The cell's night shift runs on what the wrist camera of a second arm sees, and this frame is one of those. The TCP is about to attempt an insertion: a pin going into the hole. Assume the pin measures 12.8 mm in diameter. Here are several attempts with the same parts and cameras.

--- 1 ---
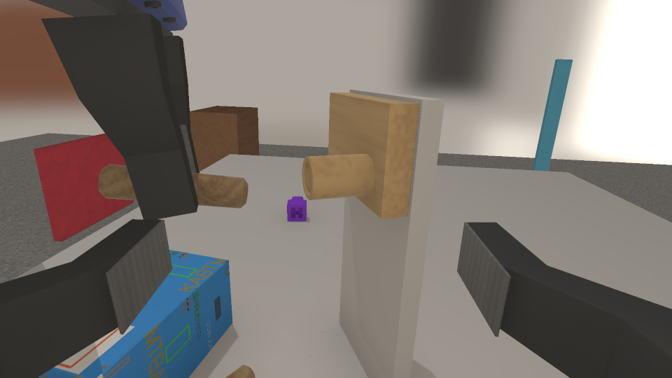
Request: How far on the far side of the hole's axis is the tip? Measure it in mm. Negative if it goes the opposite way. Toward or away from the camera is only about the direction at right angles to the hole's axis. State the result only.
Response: 3
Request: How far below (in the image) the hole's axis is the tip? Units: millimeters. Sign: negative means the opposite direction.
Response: 5
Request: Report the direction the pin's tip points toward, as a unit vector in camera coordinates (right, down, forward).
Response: [0.94, 0.10, 0.32]

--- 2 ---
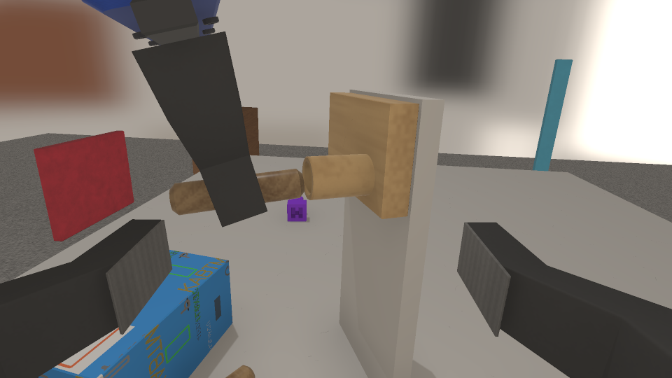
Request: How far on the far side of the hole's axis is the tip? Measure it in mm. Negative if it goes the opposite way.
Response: 0
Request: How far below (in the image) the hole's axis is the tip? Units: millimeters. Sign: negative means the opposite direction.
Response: 2
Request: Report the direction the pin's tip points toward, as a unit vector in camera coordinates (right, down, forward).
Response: [0.95, -0.13, 0.27]

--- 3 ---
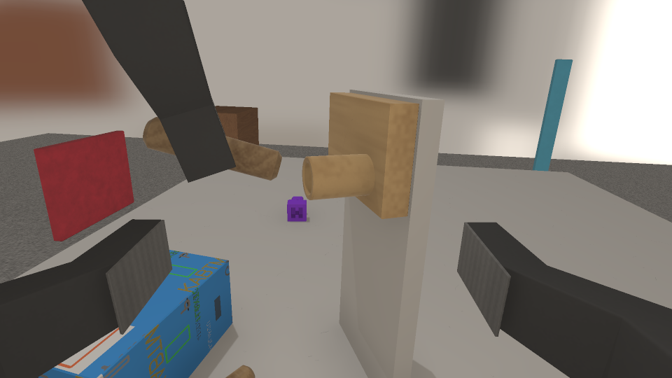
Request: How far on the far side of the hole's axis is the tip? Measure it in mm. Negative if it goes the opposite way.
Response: -2
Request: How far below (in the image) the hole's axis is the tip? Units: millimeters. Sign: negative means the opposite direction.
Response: -6
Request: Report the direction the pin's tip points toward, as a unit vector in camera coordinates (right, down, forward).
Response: [0.95, 0.26, 0.20]

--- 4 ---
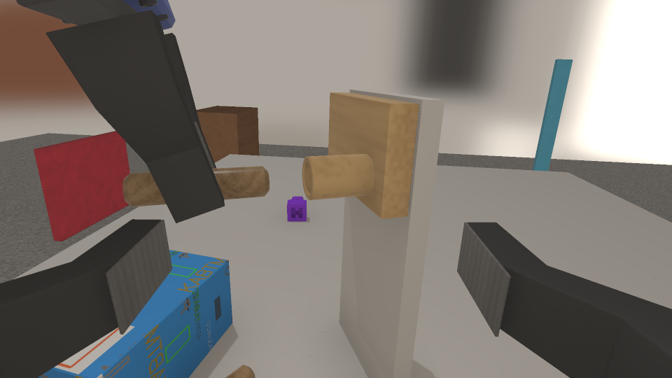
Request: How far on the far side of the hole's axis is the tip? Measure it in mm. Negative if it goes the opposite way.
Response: 0
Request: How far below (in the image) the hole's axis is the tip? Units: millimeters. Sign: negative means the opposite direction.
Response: 0
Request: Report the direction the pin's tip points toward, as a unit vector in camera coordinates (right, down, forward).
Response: [0.94, -0.07, 0.32]

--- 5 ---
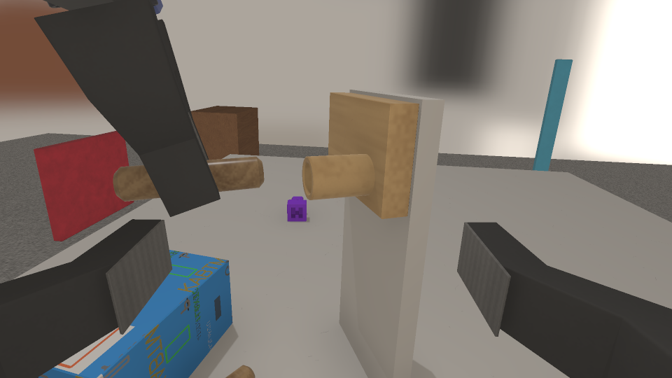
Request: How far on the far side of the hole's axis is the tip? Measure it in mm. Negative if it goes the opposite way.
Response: -3
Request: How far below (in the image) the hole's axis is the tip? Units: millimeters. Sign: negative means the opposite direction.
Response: -4
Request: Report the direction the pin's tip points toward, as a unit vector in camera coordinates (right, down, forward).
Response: [0.95, -0.10, 0.29]

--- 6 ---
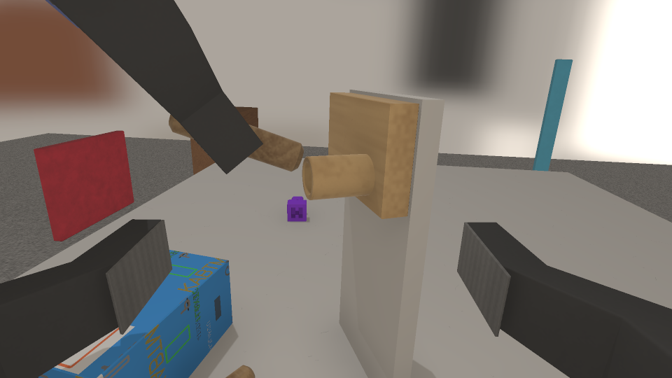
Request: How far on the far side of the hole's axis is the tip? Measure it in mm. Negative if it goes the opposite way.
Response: -2
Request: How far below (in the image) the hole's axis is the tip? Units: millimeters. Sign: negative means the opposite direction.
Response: -9
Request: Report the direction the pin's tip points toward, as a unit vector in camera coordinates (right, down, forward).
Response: [0.92, 0.31, 0.26]

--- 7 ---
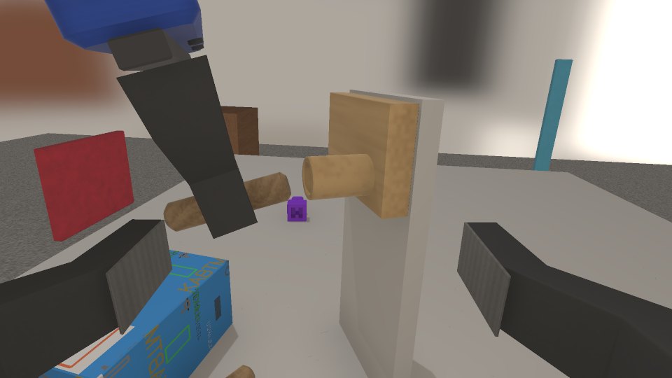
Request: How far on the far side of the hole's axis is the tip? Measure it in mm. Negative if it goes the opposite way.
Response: 0
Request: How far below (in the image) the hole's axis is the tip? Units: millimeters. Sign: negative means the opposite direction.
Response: 2
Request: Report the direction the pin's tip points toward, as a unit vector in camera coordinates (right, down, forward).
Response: [0.96, -0.27, 0.02]

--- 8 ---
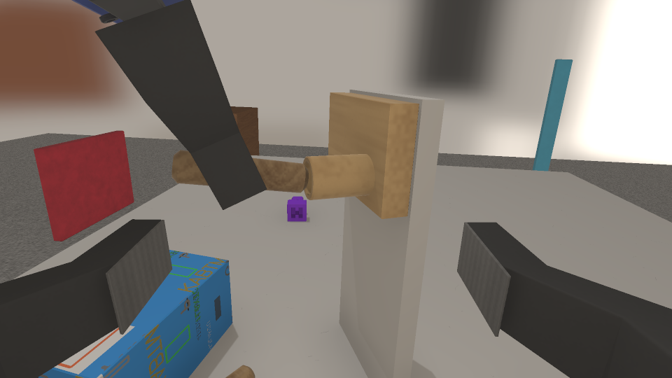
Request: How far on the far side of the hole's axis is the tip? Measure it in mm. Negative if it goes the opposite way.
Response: 0
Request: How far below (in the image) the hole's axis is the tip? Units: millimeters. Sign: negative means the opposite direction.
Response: 0
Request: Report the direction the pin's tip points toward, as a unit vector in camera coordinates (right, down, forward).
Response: [0.93, 0.09, 0.36]
